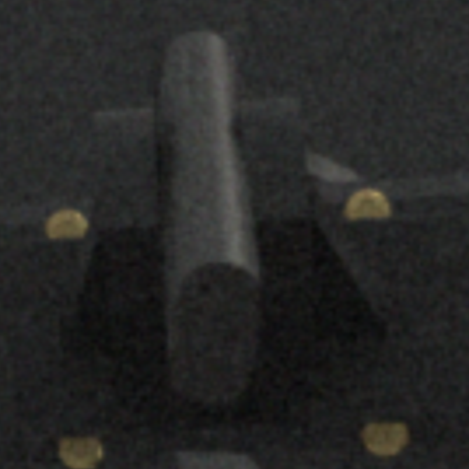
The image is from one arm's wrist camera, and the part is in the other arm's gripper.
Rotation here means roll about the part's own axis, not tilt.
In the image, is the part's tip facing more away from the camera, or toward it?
Toward
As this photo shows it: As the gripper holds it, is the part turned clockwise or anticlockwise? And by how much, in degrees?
Clockwise, 10°
